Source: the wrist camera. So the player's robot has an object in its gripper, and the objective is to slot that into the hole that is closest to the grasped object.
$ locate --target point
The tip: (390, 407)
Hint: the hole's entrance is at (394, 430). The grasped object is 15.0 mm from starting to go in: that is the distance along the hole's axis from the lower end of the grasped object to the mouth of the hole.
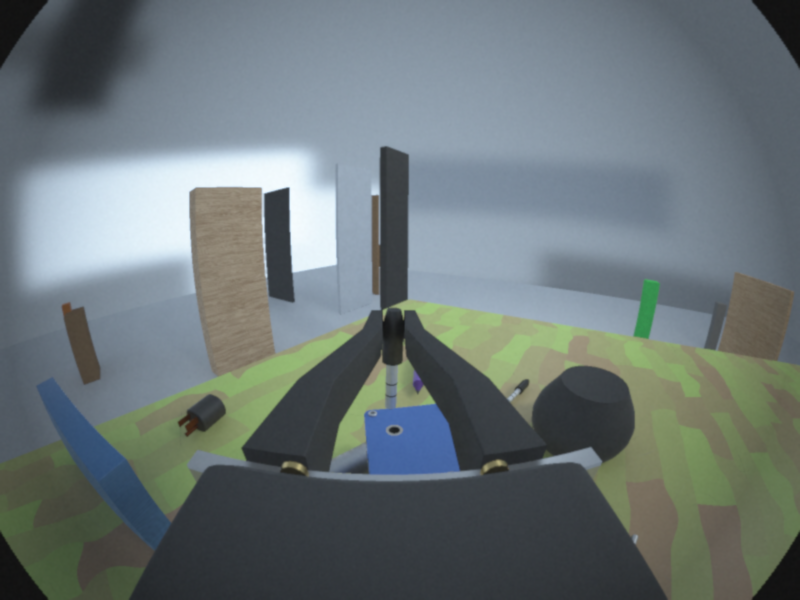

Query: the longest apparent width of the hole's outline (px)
12 px

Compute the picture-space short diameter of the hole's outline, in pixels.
7 px

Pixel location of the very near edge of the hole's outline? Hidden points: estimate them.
(394, 433)

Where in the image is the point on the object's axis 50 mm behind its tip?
(393, 325)

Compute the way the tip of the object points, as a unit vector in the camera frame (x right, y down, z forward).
[-0.04, 0.97, 0.25]

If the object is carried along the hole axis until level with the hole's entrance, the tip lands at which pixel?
(390, 426)

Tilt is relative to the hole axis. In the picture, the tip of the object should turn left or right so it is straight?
right

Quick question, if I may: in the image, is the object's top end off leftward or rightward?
It is off 2° rightward.

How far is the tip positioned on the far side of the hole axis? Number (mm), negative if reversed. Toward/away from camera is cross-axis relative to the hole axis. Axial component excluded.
3

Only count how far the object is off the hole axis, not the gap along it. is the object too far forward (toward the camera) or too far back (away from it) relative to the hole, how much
too far back, 3 mm
